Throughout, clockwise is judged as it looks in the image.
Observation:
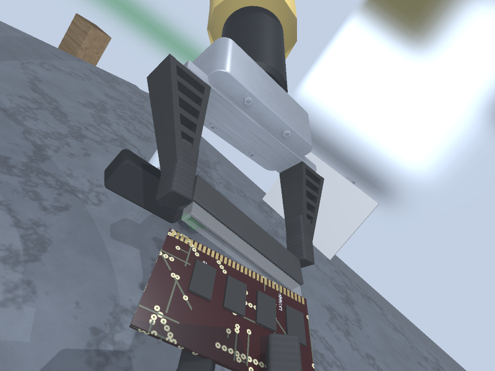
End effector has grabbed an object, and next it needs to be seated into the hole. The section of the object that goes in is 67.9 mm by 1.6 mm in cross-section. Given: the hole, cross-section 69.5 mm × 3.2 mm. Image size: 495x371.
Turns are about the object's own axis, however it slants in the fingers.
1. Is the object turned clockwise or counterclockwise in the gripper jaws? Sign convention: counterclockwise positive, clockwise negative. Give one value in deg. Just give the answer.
-31
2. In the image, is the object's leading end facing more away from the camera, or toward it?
Away
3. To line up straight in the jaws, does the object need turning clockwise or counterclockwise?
Counterclockwise
